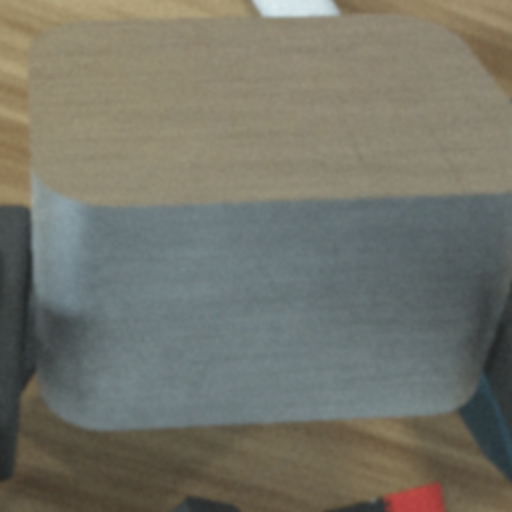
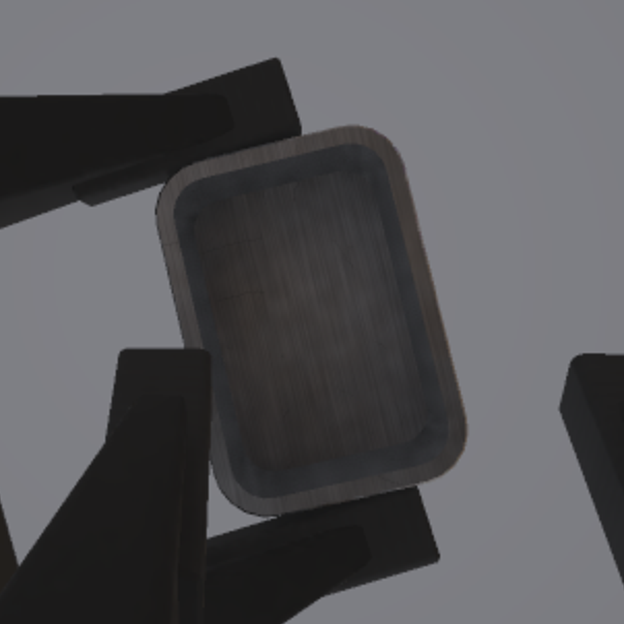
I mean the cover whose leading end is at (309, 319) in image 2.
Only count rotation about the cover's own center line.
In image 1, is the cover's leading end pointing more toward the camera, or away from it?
Away

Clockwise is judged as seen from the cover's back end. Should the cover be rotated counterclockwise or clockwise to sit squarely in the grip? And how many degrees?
Clockwise, 4 degrees

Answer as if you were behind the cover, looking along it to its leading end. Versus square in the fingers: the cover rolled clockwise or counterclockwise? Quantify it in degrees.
Counterclockwise, 4 degrees
